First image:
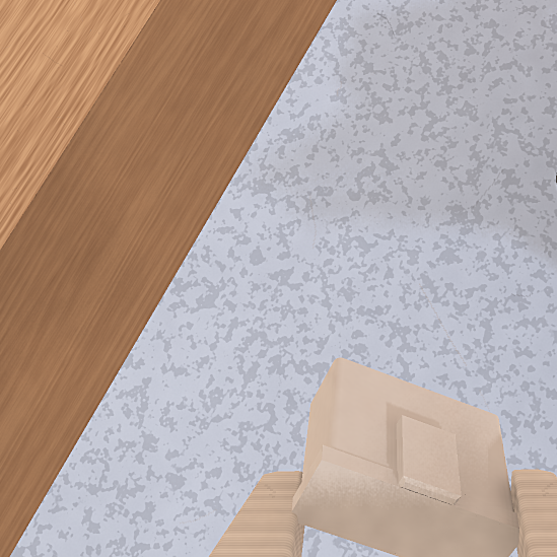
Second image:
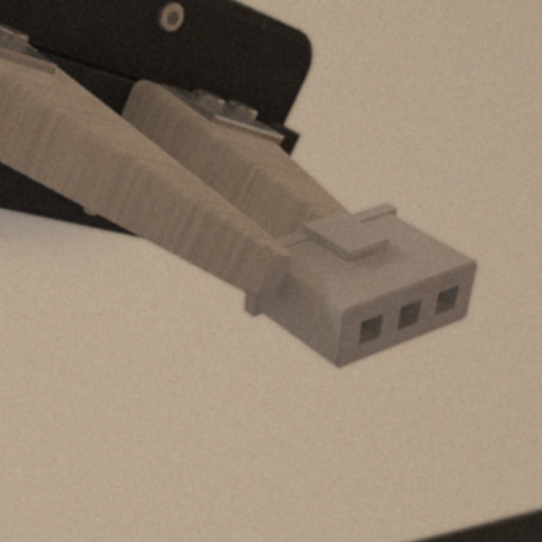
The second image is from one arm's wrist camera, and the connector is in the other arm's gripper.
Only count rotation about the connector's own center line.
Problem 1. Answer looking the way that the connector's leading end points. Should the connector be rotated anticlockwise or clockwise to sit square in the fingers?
anticlockwise

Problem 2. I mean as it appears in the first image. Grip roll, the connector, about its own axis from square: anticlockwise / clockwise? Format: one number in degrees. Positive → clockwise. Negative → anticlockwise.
26.3

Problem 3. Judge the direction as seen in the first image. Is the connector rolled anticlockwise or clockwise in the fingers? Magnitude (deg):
clockwise, 26.3°

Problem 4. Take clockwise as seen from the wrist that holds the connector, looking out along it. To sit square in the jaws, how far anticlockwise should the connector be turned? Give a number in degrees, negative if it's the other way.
26.3
